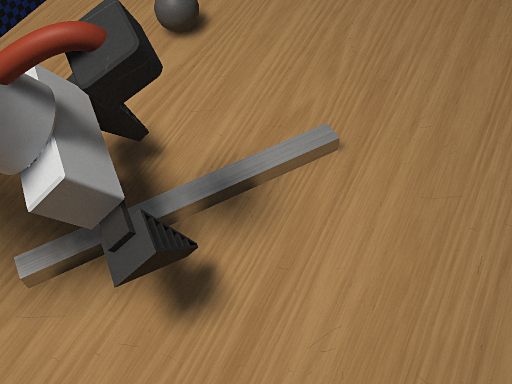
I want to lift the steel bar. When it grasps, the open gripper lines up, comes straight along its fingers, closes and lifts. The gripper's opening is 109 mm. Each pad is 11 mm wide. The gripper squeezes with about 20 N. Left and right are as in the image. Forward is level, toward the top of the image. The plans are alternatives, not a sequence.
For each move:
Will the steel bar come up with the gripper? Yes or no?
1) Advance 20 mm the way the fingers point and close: Yes
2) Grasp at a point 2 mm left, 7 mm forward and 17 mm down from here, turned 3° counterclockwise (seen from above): Yes
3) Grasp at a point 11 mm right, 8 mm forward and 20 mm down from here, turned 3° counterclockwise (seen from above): Yes
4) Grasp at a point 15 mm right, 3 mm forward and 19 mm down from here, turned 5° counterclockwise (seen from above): Yes
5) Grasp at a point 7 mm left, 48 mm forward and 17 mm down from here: No
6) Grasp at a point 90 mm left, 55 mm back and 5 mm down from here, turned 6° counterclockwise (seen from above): No
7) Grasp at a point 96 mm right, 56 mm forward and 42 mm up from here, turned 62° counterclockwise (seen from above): No
